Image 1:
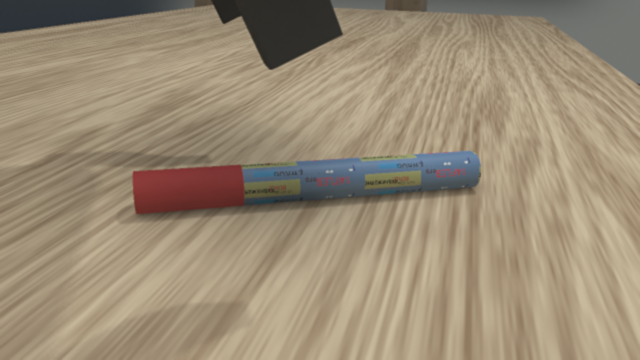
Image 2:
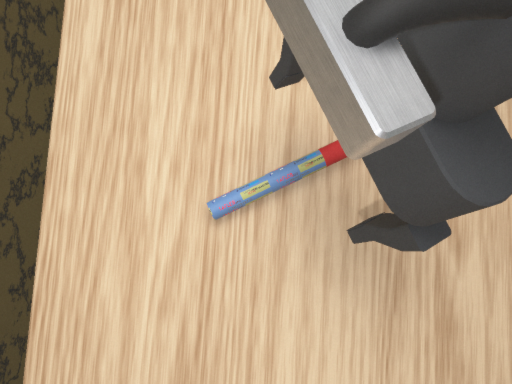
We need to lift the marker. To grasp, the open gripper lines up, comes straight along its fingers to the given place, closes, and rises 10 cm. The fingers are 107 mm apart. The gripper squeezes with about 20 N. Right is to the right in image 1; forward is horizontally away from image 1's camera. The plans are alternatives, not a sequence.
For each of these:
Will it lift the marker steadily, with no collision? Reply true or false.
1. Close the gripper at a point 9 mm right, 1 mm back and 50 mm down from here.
false
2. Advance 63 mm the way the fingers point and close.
true
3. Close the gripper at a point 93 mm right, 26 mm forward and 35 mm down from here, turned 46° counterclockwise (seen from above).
false
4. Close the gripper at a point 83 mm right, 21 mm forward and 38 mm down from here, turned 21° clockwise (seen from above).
false
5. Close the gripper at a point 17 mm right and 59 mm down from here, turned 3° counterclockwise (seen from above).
true
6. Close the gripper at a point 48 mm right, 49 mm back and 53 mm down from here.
false
